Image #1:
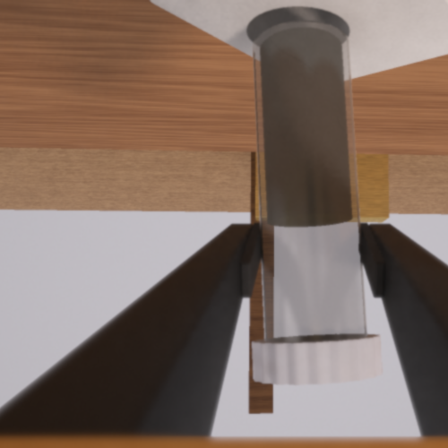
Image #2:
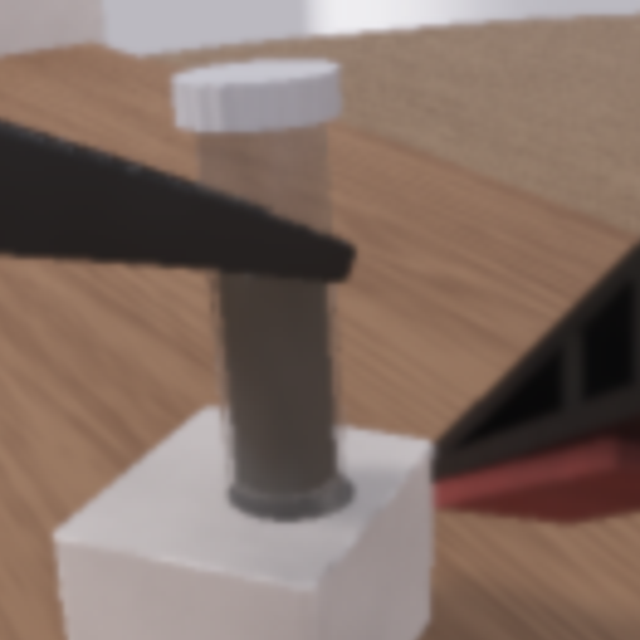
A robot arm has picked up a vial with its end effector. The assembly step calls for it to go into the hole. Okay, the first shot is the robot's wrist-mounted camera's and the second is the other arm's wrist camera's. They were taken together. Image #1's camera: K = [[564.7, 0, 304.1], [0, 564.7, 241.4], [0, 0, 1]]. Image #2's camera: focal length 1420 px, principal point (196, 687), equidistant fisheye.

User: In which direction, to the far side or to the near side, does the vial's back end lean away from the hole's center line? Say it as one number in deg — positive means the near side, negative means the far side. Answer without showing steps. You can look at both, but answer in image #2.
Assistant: -2
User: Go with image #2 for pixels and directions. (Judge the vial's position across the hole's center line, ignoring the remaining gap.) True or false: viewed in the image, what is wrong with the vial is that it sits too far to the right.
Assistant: False
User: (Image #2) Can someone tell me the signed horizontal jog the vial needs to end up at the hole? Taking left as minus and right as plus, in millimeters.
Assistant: +0.8 mm
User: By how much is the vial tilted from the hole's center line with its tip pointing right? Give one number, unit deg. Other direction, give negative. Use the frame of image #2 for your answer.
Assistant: 2
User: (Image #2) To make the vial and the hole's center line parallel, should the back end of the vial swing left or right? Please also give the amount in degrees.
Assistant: right, 2°
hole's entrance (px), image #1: (298, 33)
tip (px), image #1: (300, 42)
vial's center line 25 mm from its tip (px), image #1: (305, 139)
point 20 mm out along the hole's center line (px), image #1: (298, 109)
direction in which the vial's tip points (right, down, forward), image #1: [-0.05, -0.99, 0.11]
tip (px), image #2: (286, 479)
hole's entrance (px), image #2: (291, 491)
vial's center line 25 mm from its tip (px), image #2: (278, 362)
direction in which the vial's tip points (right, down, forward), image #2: [0.09, 0.84, 0.53]
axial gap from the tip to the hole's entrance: 2.7 mm
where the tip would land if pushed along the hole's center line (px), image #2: (287, 491)
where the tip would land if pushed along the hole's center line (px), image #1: (300, 32)
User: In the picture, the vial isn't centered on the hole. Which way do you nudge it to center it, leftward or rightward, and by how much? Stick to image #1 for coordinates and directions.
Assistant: Leftward, 0.6 mm
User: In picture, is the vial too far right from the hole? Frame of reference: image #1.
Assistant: Yes
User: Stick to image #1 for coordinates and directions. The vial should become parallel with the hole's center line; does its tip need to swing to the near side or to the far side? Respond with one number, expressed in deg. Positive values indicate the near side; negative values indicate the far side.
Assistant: 0
